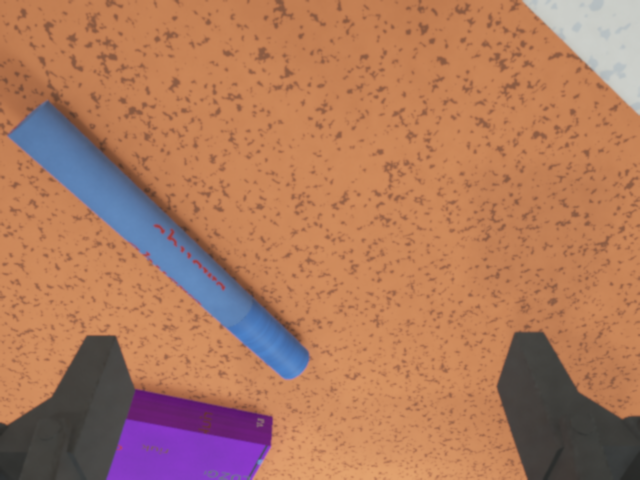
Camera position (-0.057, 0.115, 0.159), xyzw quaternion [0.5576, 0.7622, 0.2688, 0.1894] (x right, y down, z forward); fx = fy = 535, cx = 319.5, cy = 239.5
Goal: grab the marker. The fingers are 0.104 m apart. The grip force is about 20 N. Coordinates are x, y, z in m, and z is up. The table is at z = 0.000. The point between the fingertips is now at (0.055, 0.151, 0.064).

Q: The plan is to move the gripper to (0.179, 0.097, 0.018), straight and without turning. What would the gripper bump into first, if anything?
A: Nothing
